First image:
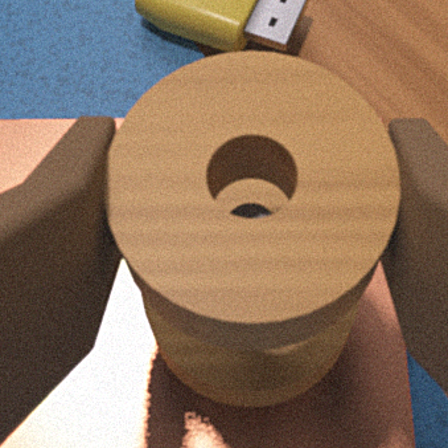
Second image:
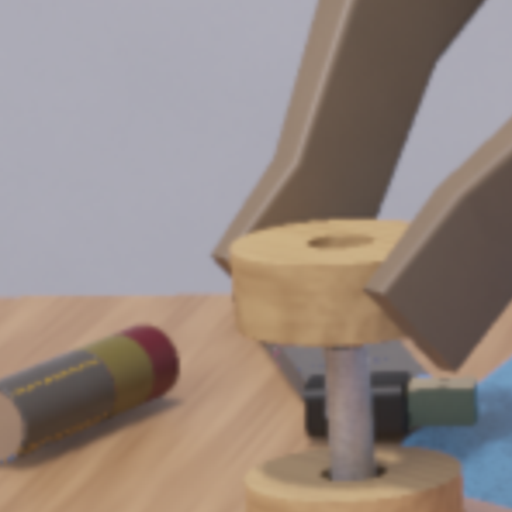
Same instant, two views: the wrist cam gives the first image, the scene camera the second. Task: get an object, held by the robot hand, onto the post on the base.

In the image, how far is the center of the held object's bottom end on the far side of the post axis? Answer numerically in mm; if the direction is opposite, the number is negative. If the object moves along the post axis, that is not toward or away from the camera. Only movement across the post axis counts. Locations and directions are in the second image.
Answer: 0.2
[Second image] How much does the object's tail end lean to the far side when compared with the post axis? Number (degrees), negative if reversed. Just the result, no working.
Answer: 0.0
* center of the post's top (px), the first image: (250, 226)
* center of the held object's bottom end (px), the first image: (251, 217)
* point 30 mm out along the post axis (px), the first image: (251, 119)
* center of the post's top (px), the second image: (346, 344)
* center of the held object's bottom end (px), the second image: (344, 321)
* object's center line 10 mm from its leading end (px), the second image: (341, 259)
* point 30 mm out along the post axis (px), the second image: (335, 158)
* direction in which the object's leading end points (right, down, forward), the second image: [0.04, 0.98, 0.21]
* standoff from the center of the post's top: 3.8 mm
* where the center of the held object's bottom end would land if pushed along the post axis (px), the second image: (346, 344)
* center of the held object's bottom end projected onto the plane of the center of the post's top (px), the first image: (251, 227)
